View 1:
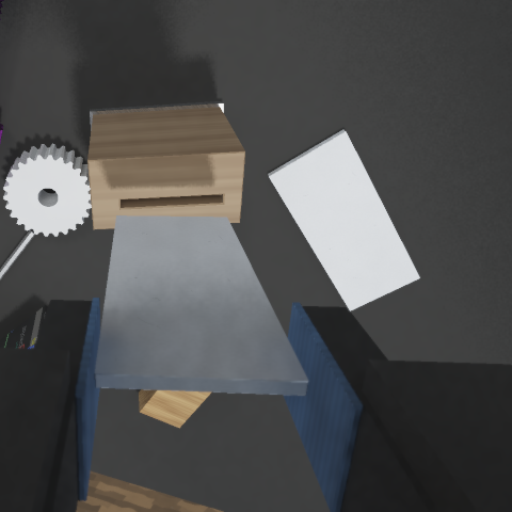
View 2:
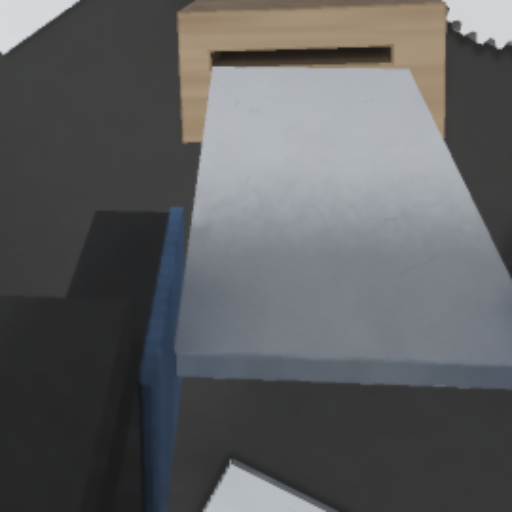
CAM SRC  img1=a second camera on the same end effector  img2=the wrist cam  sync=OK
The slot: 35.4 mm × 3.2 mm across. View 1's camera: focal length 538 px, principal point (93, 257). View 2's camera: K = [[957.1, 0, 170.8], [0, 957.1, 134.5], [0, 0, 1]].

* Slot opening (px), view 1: (171, 201)
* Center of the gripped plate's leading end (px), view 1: (171, 220)
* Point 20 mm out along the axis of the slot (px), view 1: (177, 229)
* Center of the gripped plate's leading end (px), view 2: (309, 75)
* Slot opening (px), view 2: (300, 57)
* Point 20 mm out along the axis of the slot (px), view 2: (301, 71)
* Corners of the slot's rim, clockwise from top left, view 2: (210, 52), (391, 46), (391, 63), (211, 68)
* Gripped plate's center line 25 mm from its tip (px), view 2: (318, 124)
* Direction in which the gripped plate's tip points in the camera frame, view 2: [0.08, -0.37, 0.93]
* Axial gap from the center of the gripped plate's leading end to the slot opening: 16 mm
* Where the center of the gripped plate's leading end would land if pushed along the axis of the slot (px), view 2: (308, 63)
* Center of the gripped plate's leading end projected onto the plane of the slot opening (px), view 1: (167, 198)
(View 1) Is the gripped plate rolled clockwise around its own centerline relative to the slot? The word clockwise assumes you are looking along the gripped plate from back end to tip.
Yes
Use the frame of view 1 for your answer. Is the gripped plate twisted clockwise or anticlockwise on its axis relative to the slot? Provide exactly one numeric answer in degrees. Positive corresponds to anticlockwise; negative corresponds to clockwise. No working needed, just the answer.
-2.9
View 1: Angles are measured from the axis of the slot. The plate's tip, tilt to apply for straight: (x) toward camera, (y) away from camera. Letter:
x
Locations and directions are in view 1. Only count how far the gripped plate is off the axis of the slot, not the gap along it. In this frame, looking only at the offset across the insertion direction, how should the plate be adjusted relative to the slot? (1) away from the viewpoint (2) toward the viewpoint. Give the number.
1
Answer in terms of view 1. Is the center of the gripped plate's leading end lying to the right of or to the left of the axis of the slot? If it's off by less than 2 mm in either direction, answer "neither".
neither
